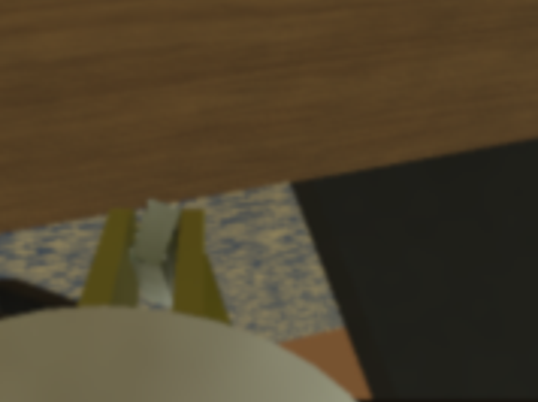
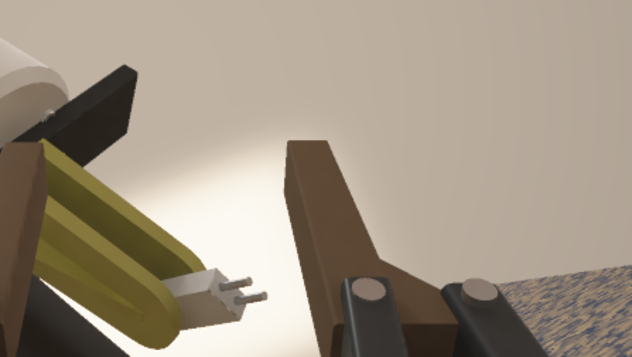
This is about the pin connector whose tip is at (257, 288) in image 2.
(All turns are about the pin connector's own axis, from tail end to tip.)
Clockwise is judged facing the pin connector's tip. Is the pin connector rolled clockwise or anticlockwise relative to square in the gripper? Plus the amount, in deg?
Anticlockwise, 18 degrees
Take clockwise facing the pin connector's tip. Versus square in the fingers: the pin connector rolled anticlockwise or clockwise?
Anticlockwise
